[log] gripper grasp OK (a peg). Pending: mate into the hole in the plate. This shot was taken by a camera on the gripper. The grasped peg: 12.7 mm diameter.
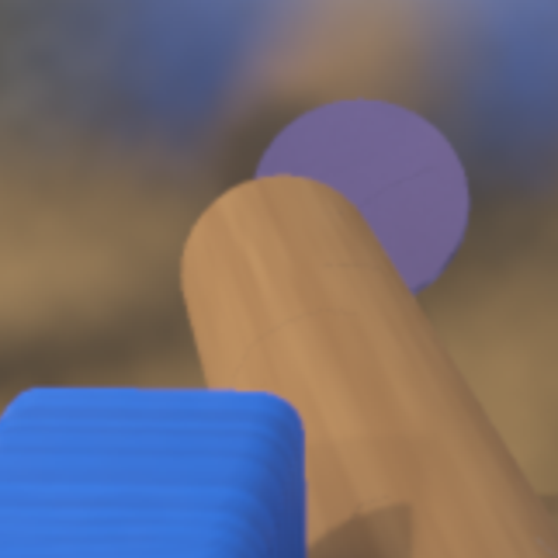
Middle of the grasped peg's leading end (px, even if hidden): (279, 267)
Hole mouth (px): (360, 205)
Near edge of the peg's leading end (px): (280, 185)
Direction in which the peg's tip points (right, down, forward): [-0.24, -0.28, 0.93]
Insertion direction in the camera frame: [-0.09, -0.28, 0.95]
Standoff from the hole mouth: 12.8 mm
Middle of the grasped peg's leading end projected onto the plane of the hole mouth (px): (284, 212)
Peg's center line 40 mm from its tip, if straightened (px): (255, 536)
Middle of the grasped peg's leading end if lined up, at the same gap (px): (363, 259)
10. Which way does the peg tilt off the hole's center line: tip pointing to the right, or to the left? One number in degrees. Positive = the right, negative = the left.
-9
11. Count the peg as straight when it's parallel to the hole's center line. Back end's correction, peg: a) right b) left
b
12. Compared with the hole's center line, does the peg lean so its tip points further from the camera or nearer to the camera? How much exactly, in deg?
Further, 1°
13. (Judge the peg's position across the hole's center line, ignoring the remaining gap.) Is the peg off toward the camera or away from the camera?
away from the camera
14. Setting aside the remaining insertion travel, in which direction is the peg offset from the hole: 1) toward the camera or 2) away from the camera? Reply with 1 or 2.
2
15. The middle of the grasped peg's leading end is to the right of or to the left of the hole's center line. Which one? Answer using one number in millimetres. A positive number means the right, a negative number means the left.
-5.4
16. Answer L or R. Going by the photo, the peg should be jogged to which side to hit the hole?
R
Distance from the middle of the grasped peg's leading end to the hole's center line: 5.4 mm
